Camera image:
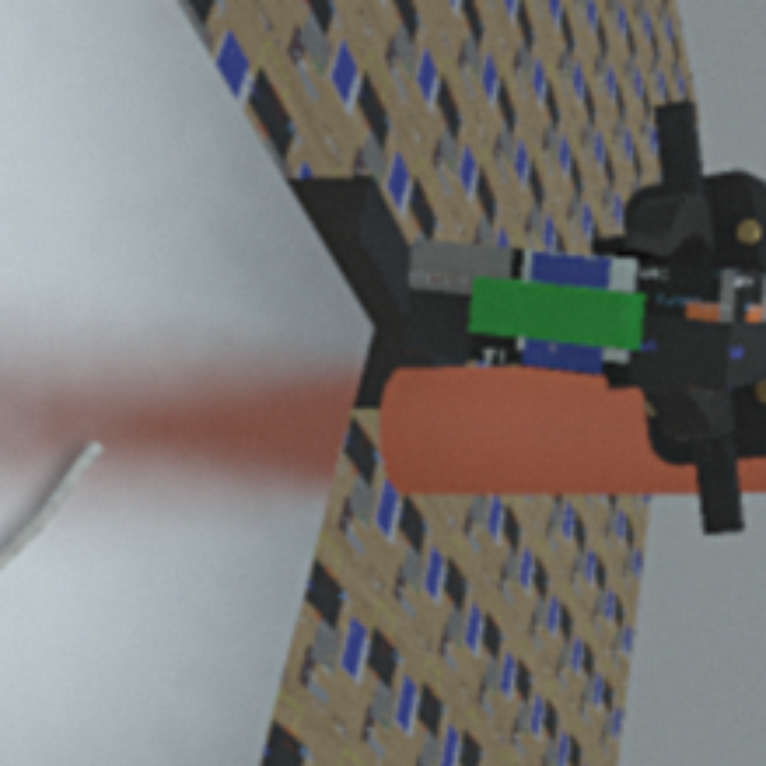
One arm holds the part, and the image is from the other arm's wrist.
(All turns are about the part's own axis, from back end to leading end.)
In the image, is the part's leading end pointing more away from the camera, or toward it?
toward
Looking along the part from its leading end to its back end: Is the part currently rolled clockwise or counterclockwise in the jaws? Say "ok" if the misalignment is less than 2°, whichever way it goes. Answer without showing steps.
clockwise
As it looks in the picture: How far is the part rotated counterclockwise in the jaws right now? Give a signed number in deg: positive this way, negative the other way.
-13
